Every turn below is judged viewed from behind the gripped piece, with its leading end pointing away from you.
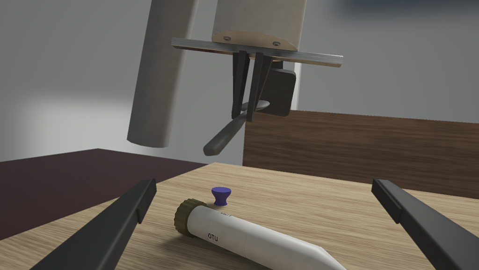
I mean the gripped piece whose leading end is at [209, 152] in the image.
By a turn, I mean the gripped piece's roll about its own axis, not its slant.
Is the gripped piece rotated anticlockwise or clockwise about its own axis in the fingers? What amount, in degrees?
13° clockwise
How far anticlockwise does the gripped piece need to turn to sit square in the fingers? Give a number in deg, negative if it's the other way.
13
